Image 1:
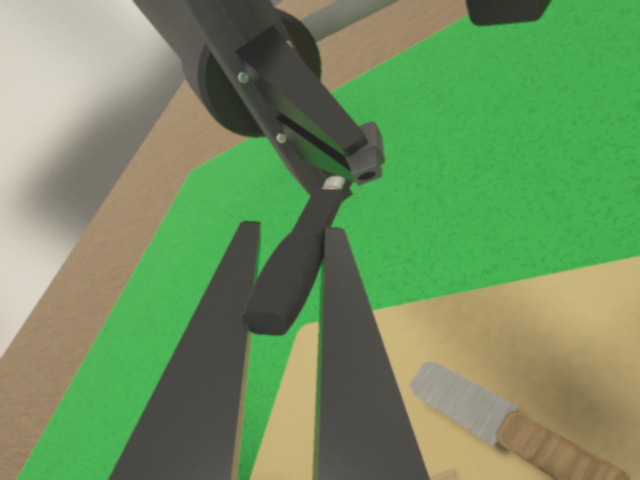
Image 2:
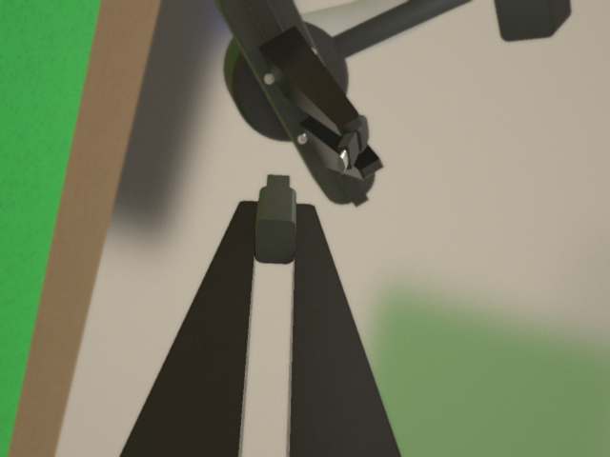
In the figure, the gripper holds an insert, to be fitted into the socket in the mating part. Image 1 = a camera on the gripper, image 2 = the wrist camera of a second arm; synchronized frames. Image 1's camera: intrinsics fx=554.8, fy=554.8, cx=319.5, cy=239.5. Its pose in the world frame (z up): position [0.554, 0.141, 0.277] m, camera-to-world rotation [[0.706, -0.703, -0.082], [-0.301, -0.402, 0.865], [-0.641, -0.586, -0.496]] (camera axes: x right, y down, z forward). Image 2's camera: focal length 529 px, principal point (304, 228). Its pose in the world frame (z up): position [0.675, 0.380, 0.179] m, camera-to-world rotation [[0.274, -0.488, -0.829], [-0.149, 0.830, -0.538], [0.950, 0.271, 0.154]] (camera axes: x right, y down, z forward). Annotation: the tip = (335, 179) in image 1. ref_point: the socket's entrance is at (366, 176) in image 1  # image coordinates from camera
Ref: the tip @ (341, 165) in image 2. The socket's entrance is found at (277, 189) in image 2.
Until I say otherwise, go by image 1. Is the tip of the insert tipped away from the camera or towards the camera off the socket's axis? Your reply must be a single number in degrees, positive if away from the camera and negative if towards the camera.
9
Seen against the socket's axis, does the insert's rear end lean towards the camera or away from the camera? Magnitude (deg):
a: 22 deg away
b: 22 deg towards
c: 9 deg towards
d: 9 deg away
c
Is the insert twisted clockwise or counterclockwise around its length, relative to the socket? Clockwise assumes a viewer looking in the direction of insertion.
clockwise
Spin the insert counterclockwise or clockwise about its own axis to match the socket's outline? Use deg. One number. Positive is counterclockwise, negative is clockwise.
16
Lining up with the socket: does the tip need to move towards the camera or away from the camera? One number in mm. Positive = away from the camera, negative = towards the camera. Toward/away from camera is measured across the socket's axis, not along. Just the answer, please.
16.0
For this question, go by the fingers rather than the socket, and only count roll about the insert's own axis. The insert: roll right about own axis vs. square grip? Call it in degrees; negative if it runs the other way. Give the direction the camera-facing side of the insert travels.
-14
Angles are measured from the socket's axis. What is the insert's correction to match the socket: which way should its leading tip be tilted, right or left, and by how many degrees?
Left, 14 degrees
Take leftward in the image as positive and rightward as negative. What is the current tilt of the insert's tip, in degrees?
-14°
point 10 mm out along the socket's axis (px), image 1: (368, 195)
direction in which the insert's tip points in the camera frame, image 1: [0.26, -0.56, 0.78]
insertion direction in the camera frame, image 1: [0.01, -0.69, 0.73]
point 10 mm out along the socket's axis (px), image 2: (278, 171)
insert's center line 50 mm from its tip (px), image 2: (358, 130)
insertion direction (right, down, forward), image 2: [0.02, 0.55, -0.84]
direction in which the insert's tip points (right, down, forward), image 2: [-0.19, 0.37, -0.91]
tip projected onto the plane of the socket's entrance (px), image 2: (347, 202)
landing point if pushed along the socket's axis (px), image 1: (335, 135)
